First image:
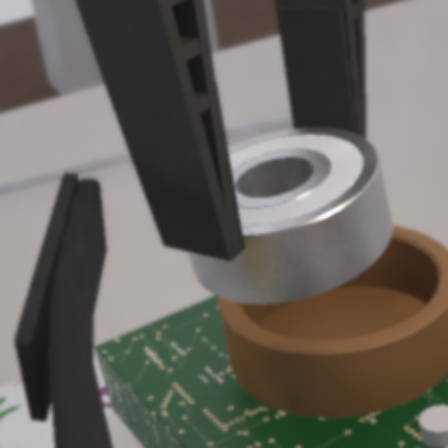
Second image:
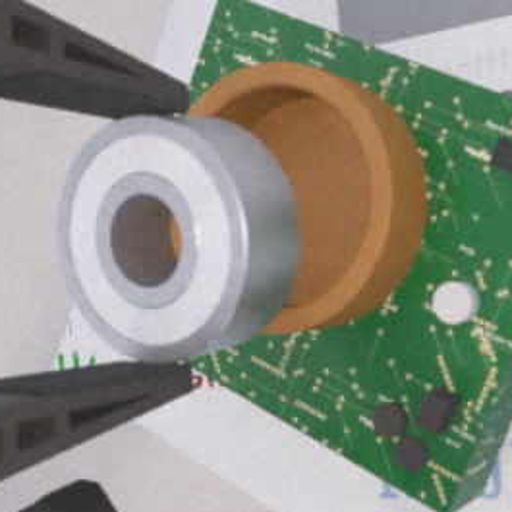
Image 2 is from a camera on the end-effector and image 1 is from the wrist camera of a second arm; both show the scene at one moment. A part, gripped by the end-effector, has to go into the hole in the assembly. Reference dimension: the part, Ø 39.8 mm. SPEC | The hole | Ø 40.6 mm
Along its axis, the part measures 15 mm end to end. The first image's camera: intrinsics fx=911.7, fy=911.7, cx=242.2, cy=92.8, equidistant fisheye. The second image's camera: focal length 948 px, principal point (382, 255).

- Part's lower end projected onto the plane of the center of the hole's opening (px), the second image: (243, 235)
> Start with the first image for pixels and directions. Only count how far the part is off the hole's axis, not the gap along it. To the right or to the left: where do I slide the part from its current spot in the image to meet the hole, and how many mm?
To the right, 8.1 mm
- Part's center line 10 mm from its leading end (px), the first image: (280, 197)
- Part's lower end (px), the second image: (204, 233)
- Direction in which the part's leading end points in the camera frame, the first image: [0.25, 0.90, 0.37]
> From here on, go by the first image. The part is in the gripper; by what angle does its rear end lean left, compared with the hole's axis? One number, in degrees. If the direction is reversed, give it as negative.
+6
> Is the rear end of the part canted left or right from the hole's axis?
Left
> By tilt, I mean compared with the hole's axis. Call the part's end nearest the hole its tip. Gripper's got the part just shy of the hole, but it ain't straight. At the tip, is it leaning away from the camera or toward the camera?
Away
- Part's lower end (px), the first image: (291, 241)
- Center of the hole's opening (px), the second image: (267, 198)
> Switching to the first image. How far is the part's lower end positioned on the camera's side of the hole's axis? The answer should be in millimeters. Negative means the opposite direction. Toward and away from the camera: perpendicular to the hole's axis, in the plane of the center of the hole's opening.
+2.3
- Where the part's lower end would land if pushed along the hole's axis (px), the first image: (299, 291)
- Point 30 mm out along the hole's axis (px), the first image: (321, 145)
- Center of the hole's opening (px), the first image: (338, 280)
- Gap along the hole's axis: 11.7 mm
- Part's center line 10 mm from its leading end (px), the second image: (164, 238)
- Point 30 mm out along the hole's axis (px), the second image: (159, 187)
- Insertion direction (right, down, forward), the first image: [0.15, 0.93, 0.33]
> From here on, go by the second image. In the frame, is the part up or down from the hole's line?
It's down from the line in the frame.
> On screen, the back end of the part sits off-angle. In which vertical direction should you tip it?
Up
